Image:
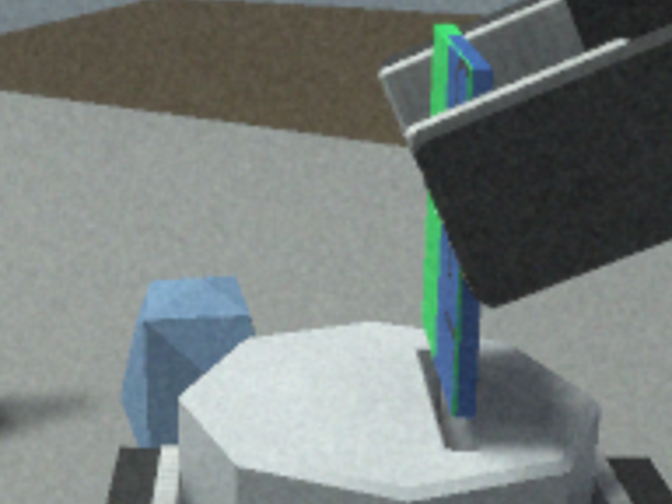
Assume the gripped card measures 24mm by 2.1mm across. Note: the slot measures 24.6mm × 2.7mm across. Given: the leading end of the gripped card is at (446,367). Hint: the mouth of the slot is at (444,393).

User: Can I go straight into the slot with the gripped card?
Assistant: Yes. It's lined up and straight, so guide it straight in.
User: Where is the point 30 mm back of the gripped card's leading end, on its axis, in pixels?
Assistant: (460,65)
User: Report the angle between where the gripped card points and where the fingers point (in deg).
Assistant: 66 degrees
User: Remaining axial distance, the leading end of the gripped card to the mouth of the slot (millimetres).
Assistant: 2.8 mm
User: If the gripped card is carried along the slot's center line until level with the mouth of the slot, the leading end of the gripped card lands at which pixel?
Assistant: (444,393)
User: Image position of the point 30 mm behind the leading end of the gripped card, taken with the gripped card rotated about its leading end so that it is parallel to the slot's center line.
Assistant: (460,65)
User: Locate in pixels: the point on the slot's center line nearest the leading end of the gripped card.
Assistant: (446,367)
